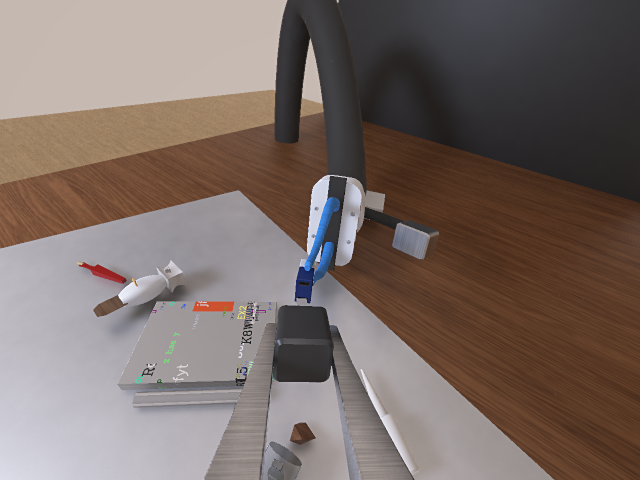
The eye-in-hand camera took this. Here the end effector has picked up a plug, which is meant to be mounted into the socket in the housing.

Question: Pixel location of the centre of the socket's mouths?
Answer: (303, 291)
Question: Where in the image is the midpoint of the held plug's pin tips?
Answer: (300, 308)
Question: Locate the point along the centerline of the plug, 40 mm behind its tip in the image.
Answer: (302, 350)
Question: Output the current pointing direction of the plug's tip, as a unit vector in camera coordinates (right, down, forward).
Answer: [-0.09, -0.30, 0.95]
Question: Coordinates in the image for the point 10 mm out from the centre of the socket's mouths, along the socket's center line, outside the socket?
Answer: (301, 300)
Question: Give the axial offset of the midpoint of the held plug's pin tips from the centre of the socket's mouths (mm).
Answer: 18.1 mm
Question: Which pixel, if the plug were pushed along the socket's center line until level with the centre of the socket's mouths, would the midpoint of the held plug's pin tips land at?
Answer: (303, 291)
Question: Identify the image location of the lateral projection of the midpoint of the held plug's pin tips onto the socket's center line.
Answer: (300, 307)
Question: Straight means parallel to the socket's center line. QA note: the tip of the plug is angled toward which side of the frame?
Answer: Left
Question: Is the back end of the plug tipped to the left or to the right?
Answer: right
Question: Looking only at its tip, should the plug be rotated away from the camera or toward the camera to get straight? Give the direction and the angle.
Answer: Toward the camera, 7.5°
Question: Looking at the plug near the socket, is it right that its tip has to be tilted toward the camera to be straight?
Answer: Yes
